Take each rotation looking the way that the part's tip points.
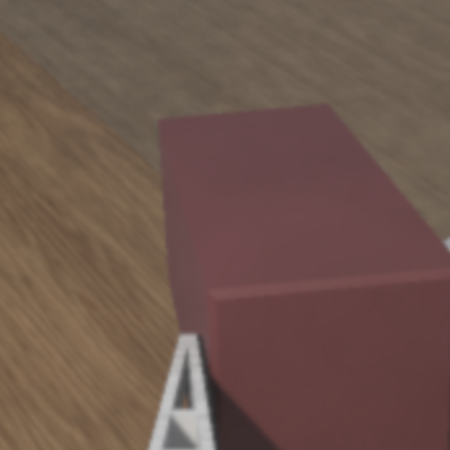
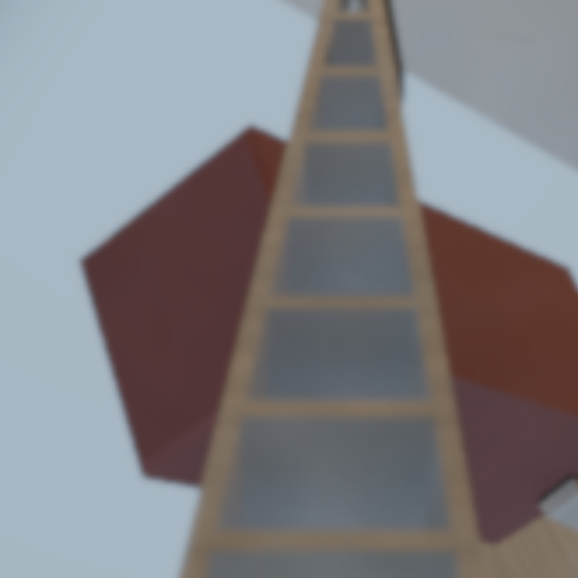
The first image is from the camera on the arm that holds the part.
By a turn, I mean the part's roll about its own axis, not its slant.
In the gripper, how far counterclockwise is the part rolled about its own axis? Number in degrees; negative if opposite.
5
